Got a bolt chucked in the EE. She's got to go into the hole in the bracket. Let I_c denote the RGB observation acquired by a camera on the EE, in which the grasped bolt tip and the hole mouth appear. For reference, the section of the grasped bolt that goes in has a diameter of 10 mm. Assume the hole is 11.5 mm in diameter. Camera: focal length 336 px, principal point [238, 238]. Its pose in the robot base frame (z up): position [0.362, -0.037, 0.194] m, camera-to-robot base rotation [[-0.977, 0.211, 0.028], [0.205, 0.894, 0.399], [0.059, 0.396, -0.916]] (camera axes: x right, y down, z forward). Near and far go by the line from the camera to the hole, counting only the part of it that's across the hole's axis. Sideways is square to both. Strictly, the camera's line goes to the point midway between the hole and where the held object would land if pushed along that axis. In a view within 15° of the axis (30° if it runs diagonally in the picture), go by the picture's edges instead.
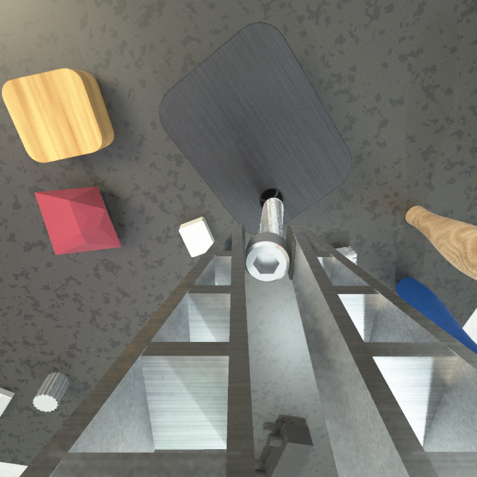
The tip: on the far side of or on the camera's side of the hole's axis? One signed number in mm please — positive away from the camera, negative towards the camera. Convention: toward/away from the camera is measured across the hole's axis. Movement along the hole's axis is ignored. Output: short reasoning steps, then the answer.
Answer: Tip at [273, 207], hole at [272, 200]
Gap along the axis ≈ 5.2 mm
Pushed straight in, it lands at [271, 203]
Its miss has a component of 2.9 px away from the camera
Scale that way ≈ 1.86 px/mm
Offset = 2.9 / 1.86 = 1.6 mm
Final answer: 1.6
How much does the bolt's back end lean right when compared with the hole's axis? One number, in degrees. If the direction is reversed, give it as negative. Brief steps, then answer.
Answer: Tip at [273, 207]
50 mm back along its center line: [267, 251]
If it were straight, that would be at [295, 250]
The difference has a component of 24.9 px left
At about 2.81 px/mm, that's 24.9 / 2.81 = 8.9 mm
Its back end leans asin(8.9 / 50) = 10° that way, so its tip points right
Final answer: -10
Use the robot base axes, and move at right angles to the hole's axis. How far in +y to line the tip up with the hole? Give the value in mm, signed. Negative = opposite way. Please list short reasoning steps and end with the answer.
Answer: Move right ≈ 0.8 mm, along [-0.96, -0.27, 0.00]
Move away from the camera ≈ -1.5 mm, along [-0.27, 0.96, 0.00]
y: 0.8 × -0.27 + -1.5 × 0.96 = -1.7 mm
Final answer: -1.7
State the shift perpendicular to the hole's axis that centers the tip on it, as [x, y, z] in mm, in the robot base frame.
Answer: [-0.3, -1.7, 0.0]
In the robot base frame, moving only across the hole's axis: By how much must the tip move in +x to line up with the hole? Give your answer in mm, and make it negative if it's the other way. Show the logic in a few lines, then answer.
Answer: Move right ≈ 0.8 mm, along [-0.96, -0.27, 0.00]
Move away from the camera ≈ -1.5 mm, along [-0.27, 0.96, 0.00]
x: 0.8 × -0.96 + -1.5 × -0.27 = -0.4 mm
Final answer: -0.4
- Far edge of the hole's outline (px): [276, 210]
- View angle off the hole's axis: 19°
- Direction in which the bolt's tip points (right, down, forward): [0.14, -0.40, 0.90]
